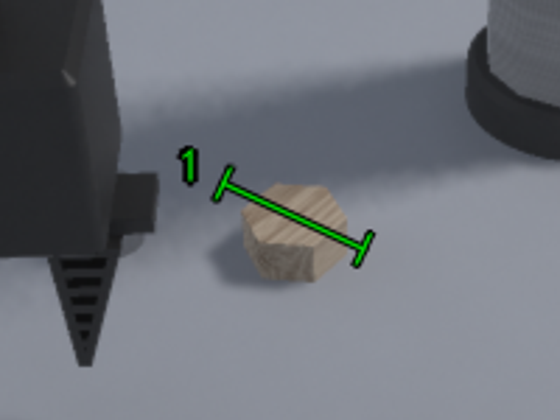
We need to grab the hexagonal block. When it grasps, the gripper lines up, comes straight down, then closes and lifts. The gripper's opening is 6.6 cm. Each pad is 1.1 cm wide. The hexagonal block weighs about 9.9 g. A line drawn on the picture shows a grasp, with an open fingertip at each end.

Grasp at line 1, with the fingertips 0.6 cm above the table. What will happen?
It's held firmly, and lifts cleanly.
